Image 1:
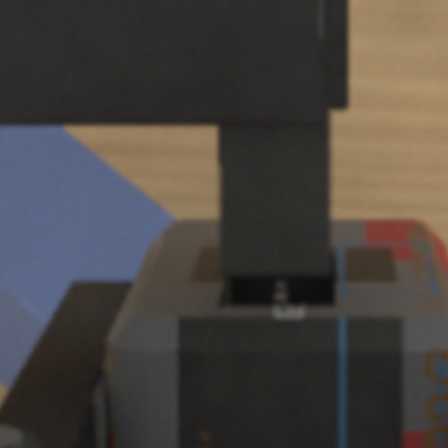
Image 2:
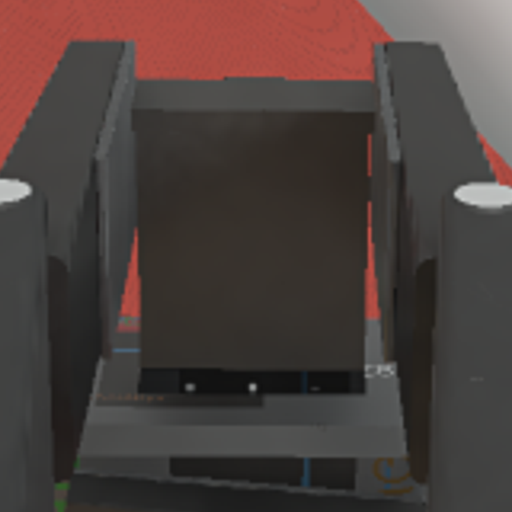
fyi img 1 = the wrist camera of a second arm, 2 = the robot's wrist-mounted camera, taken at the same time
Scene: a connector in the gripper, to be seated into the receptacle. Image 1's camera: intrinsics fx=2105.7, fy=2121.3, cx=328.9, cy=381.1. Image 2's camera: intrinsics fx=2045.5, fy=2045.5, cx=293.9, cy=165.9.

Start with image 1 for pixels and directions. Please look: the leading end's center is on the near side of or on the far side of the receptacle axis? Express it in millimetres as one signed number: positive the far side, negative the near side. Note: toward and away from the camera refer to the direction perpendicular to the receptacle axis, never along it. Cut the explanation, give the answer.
0

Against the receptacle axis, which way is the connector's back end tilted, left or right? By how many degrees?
0 degrees

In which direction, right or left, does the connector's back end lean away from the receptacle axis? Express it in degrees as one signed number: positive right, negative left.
0

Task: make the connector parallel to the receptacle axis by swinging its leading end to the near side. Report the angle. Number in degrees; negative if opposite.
0

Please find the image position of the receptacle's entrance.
[279, 279]

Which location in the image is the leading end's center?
[278, 251]

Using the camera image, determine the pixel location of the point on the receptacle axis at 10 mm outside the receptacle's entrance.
[279, 156]

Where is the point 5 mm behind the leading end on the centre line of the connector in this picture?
[278, 190]

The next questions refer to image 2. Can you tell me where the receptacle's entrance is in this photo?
[252, 373]

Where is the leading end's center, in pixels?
[253, 352]

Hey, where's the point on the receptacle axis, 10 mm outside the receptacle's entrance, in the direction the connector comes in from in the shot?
[252, 277]

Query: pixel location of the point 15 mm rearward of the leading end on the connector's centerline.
[253, 205]

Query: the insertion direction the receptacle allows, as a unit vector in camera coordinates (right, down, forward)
[-0.01, 0.94, 0.34]

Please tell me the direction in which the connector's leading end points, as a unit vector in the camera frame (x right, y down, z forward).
[-0.01, 0.94, 0.34]

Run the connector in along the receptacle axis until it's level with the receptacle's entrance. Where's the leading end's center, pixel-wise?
[253, 374]

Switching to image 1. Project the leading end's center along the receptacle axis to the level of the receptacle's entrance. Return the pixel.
[278, 279]
